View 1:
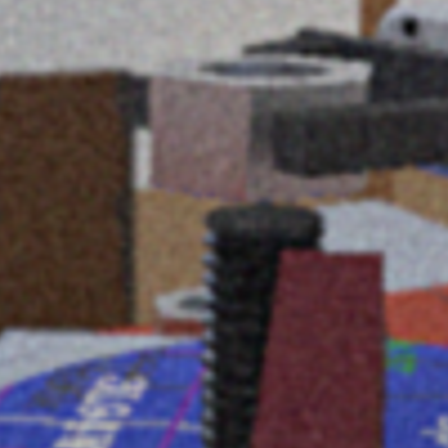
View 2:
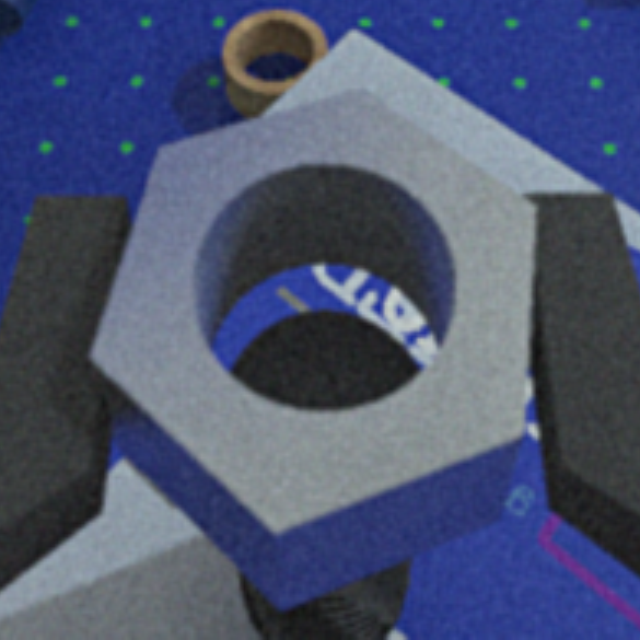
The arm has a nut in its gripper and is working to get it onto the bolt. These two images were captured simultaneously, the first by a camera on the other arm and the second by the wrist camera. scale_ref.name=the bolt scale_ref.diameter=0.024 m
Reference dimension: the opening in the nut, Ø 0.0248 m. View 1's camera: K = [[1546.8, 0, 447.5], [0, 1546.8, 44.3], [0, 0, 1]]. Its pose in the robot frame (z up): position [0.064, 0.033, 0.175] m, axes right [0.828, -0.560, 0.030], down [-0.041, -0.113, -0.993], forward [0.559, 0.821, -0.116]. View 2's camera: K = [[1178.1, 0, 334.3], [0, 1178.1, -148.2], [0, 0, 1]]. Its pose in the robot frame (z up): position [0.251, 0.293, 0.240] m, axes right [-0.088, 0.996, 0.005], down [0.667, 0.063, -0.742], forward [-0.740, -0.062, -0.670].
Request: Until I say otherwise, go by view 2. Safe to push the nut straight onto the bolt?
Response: Yes. It's lined up and straight, so push it straight on.
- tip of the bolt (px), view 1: (264, 215)
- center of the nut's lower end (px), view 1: (263, 177)
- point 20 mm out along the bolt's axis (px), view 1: (266, 109)
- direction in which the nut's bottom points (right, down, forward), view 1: [-0.03, 0.99, 0.11]
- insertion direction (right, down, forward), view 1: [-0.03, 0.99, 0.12]
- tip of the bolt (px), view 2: (324, 406)
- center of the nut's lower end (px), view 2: (324, 374)
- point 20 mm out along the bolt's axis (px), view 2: (324, 319)
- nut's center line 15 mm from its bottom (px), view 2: (324, 305)
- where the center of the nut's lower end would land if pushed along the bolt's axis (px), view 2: (324, 403)
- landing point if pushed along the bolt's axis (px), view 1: (263, 215)
